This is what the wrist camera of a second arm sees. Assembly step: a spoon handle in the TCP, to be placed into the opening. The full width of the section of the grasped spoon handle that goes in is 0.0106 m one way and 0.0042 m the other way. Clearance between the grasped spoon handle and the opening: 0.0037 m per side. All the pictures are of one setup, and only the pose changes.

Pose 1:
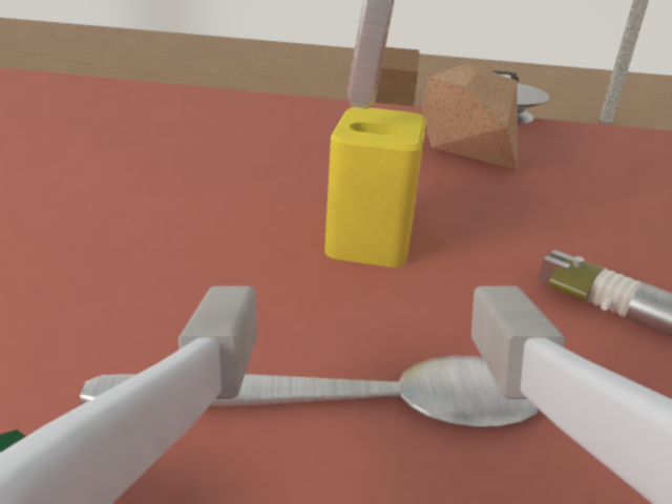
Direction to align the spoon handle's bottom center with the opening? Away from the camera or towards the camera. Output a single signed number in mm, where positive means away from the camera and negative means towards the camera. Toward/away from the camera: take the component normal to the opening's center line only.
-1.1
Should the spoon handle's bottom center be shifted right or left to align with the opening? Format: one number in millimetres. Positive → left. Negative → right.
-6.0
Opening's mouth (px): [373, 128]
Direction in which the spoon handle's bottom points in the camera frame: [-0.16, 0.89, 0.43]
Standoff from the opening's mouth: 7.1 mm

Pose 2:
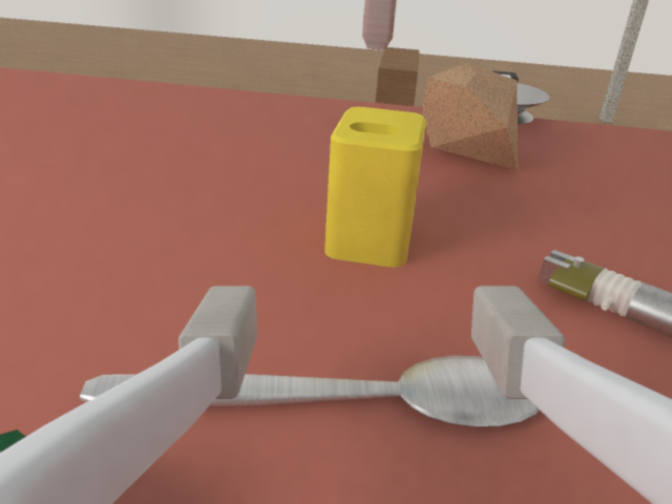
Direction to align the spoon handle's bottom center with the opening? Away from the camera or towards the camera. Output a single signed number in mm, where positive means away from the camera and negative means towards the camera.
0.0
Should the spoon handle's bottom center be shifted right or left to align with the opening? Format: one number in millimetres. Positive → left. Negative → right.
-1.7
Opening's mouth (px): [373, 128]
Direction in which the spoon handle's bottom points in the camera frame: [-0.06, 0.86, 0.50]
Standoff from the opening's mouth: 28.0 mm
